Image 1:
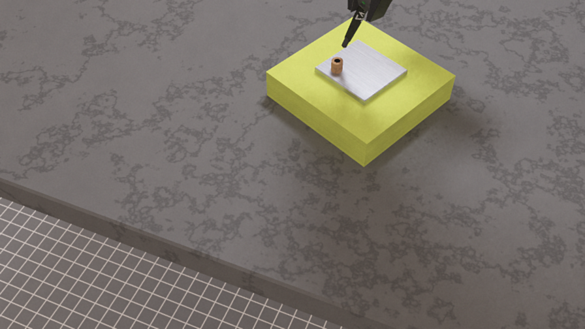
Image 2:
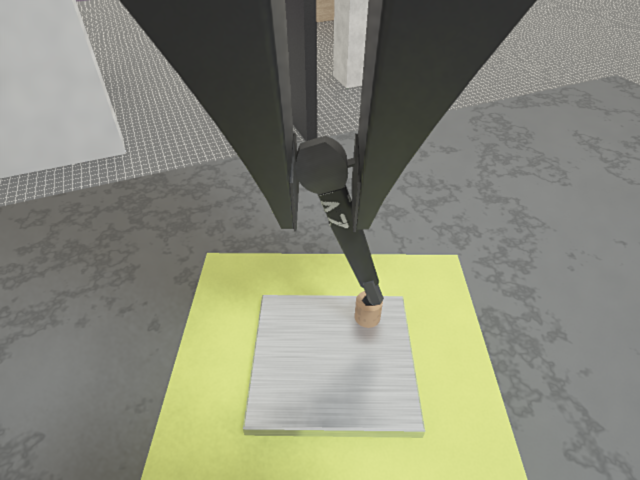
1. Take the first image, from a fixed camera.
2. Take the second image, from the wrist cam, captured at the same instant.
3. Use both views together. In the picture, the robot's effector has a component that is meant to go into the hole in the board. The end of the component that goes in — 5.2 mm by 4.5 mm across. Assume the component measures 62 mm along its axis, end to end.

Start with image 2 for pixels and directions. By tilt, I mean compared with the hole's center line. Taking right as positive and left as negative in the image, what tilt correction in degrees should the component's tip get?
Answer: -18.9°

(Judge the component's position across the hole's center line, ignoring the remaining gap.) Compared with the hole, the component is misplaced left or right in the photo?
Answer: Right

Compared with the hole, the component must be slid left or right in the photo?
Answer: Left

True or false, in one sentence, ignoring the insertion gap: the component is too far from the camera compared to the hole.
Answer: False, it is not too far from the camera.

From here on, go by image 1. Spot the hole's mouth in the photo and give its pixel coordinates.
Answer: (337, 60)

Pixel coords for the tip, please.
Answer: (344, 45)

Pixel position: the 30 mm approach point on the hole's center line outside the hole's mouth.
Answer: (339, 31)

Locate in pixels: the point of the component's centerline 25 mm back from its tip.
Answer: (353, 26)

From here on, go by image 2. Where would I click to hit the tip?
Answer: (376, 300)

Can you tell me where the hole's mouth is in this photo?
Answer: (369, 300)

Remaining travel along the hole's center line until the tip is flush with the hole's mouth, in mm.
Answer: 10.3 mm

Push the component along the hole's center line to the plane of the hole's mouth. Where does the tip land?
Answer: (374, 319)

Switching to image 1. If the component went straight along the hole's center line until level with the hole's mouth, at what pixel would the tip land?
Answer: (343, 55)

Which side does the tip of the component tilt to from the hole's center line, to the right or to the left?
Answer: left

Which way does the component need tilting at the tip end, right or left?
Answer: Right
